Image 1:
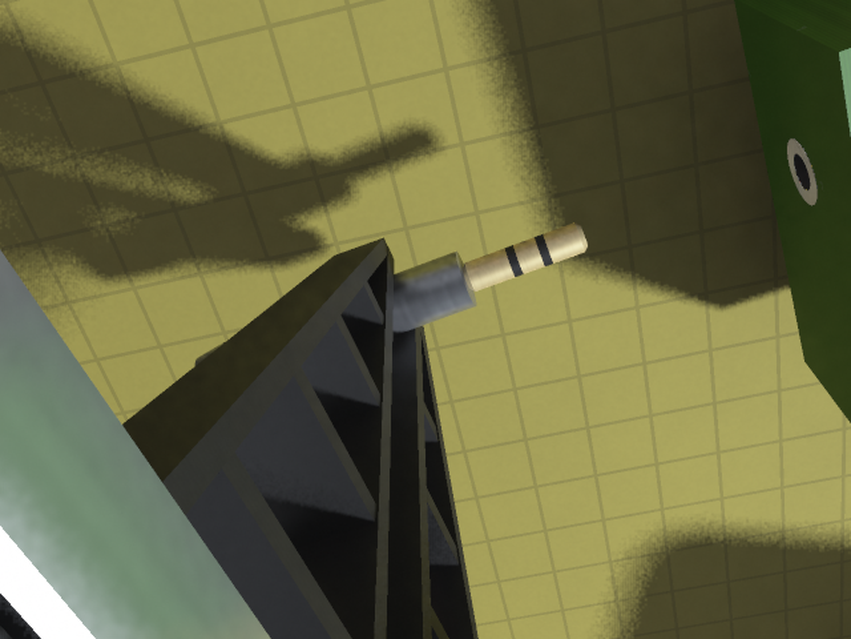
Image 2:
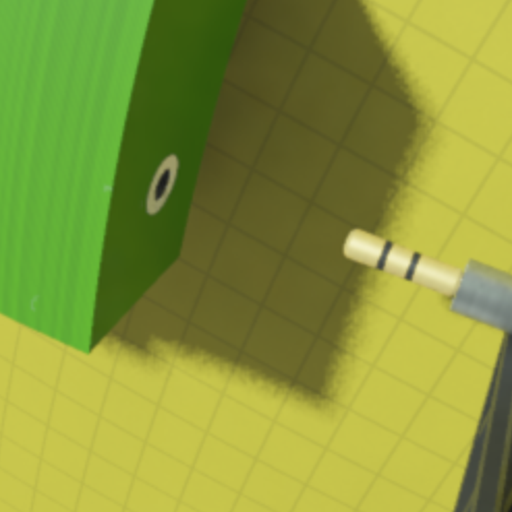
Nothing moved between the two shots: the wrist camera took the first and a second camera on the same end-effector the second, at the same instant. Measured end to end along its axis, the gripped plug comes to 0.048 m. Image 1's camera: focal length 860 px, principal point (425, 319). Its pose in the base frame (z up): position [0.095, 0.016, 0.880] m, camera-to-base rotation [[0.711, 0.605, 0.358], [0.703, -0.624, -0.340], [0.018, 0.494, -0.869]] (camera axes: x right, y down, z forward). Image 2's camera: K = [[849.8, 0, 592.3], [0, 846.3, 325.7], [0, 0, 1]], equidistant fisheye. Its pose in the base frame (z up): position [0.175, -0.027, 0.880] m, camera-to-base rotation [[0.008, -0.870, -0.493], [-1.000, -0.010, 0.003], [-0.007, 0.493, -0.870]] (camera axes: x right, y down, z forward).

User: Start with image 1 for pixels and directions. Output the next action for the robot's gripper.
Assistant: Shift the gripped plug 1.2 mm toward the bottom of the picture and 3.2 mm nearer to the camera. Then slide it straight in.
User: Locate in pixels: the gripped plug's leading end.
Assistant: (584, 235)
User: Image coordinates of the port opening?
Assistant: (802, 172)
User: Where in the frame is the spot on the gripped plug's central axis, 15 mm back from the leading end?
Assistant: (458, 281)
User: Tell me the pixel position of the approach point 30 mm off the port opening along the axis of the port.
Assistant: (525, 268)
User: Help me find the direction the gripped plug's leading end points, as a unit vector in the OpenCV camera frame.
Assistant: [0.93, -0.33, -0.17]
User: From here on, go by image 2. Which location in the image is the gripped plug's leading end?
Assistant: (347, 241)
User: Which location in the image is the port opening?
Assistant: (162, 184)
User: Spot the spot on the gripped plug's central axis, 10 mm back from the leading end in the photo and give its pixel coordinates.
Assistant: (427, 272)
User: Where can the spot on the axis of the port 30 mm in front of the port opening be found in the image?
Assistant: (397, 279)
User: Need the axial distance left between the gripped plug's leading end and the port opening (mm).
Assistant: 22.8
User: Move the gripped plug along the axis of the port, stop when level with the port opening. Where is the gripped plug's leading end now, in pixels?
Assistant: (175, 171)
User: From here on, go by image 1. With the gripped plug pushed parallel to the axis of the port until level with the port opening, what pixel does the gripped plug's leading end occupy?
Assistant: (789, 163)
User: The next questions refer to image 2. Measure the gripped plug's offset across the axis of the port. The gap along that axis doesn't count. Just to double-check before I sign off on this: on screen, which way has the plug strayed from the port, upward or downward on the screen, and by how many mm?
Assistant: Upward, 2.0 mm
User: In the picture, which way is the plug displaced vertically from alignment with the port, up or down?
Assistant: Up
